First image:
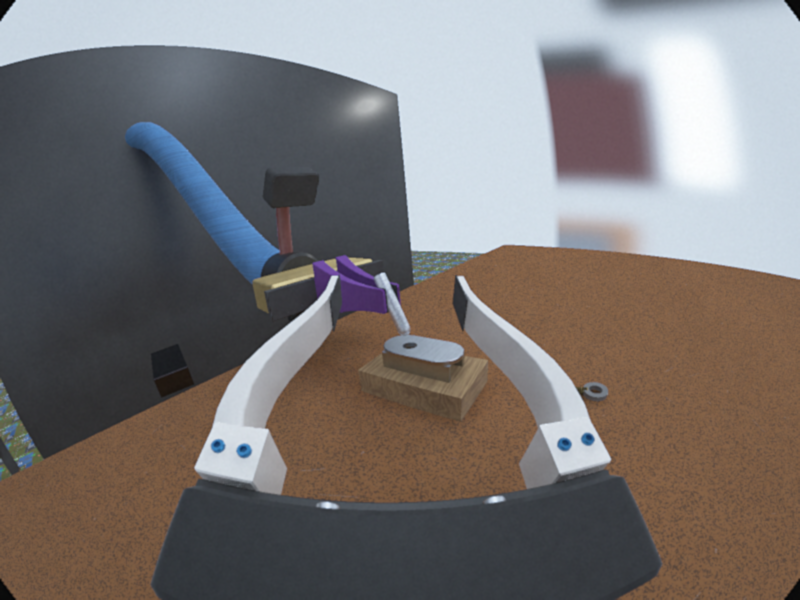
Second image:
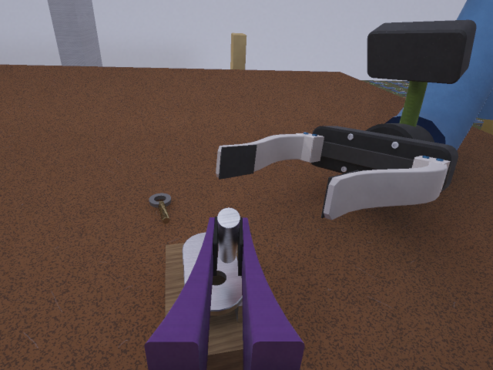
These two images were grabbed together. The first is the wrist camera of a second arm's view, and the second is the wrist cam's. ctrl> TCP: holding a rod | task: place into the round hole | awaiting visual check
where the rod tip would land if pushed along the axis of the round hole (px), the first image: (407, 349)
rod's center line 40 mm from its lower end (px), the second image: (228, 221)
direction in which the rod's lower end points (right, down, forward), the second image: [-0.06, 0.54, 0.84]
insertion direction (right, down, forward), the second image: [-0.05, 0.88, 0.48]
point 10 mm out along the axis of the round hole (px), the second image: (216, 262)
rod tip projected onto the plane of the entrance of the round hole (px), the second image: (227, 273)
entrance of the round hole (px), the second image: (216, 277)
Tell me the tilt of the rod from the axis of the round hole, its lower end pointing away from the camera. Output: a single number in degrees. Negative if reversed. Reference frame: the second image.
+29
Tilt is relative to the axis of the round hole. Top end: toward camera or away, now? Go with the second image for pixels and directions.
toward
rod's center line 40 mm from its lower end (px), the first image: (381, 280)
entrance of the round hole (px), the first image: (409, 345)
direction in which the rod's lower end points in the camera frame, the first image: [0.42, 0.90, -0.06]
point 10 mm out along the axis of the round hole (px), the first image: (408, 332)
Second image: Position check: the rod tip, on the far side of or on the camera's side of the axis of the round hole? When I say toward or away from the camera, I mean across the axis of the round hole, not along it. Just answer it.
far side
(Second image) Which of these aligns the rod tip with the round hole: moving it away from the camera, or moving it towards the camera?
towards
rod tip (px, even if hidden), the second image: (227, 257)
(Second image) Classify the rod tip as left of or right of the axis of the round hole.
right
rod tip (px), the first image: (406, 335)
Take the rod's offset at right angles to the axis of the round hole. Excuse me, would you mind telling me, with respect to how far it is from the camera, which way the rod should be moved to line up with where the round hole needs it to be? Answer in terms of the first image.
Farther from the camera
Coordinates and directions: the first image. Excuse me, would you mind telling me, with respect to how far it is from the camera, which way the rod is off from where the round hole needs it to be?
Too near the camera
